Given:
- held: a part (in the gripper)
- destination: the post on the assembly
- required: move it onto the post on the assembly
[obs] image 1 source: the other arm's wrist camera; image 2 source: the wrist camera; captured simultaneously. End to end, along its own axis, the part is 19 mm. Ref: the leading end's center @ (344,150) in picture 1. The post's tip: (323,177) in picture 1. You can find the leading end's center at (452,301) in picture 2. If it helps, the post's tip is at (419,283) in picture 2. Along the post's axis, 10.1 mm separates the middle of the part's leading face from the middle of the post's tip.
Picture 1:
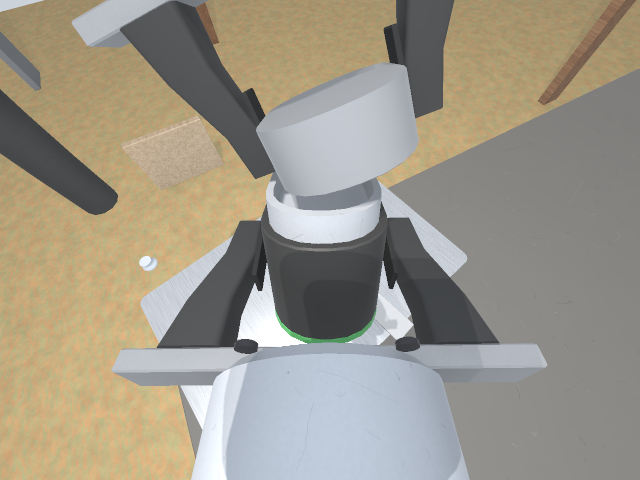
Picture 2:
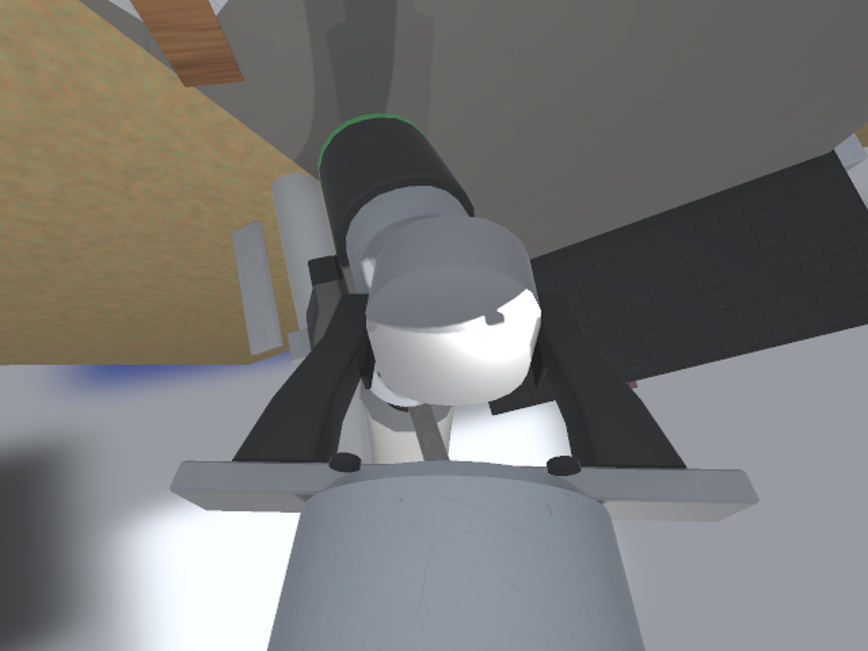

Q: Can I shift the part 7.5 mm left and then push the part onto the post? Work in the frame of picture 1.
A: No. Tilt the part's rear end 19.3° right, pivoting on its leading end. Then make that move, and guide it straight on.
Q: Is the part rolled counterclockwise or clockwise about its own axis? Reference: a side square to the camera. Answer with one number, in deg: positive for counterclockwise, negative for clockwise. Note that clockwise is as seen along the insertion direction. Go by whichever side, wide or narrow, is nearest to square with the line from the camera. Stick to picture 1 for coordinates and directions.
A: -0.9
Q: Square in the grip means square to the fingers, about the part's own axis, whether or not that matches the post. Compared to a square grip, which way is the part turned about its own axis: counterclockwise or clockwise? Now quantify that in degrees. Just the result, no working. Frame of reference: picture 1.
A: 0.0°
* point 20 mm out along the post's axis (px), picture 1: (322,120)
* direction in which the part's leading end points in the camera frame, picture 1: [0.35, 0.77, 0.53]
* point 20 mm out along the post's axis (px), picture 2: (438,329)
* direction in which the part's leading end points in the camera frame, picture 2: [0.03, -0.75, 0.66]
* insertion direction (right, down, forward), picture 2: [-0.30, -0.71, 0.63]
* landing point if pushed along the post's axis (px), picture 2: (441,279)
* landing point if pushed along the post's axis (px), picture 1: (343,178)
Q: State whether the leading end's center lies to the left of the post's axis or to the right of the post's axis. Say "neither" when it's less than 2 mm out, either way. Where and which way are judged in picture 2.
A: right
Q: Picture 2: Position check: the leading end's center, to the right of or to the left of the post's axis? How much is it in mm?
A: 7.1 mm right
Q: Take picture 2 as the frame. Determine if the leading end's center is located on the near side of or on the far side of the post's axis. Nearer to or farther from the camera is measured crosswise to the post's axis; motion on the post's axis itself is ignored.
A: far side
